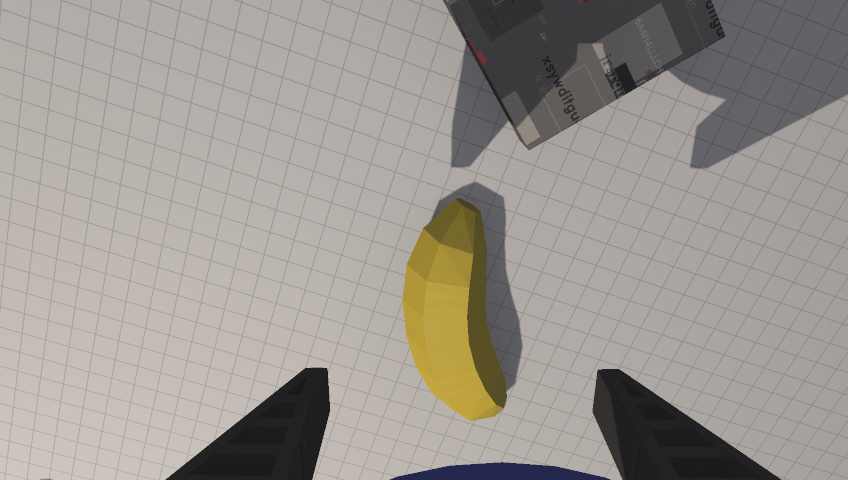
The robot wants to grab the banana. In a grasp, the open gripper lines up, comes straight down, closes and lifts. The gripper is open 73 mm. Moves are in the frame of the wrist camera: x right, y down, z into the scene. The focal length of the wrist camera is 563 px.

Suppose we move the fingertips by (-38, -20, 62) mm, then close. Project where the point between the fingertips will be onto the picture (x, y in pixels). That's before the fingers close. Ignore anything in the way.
(352, 294)

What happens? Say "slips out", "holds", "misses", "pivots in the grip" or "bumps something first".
bumps something first
